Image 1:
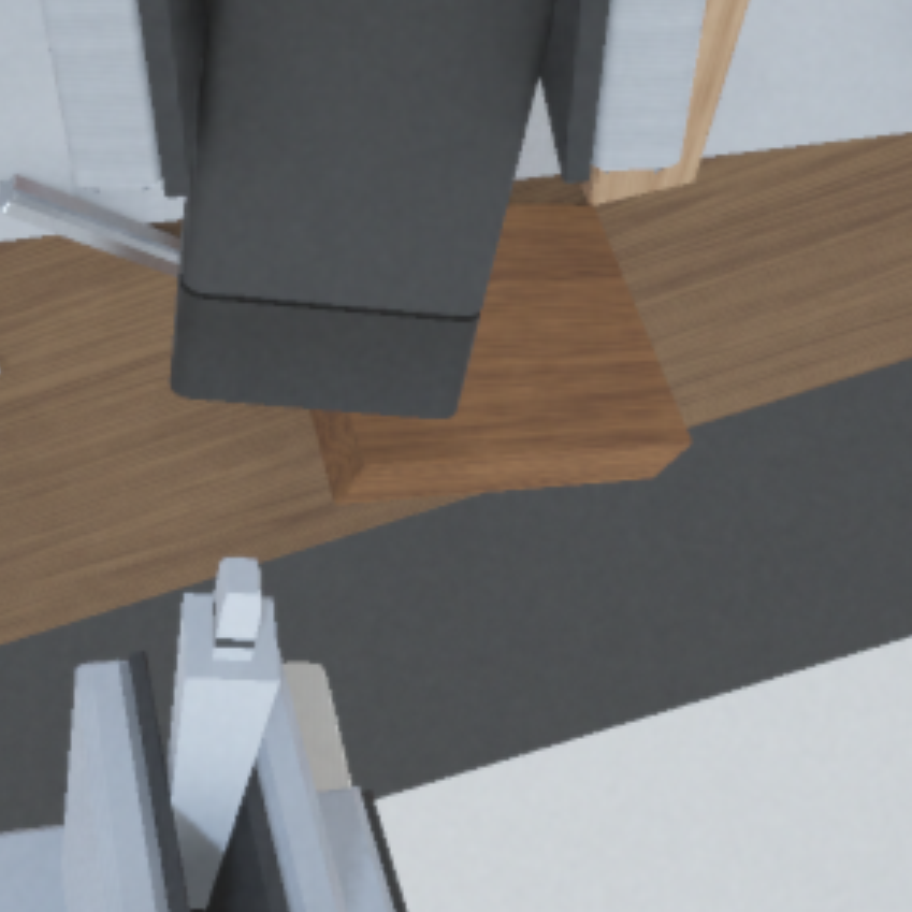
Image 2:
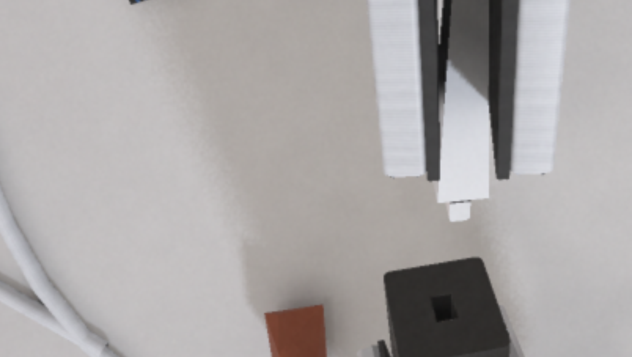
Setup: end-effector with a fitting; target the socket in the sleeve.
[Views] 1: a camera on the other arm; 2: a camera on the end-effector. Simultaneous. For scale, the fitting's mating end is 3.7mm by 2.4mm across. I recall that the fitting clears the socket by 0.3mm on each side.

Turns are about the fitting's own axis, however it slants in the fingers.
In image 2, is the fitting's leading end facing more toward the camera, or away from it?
away
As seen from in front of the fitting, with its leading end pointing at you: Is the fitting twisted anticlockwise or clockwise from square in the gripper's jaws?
clockwise
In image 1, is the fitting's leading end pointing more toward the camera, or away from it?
toward
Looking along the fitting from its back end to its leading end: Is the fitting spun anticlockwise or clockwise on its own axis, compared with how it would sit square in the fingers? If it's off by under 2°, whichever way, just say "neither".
anticlockwise
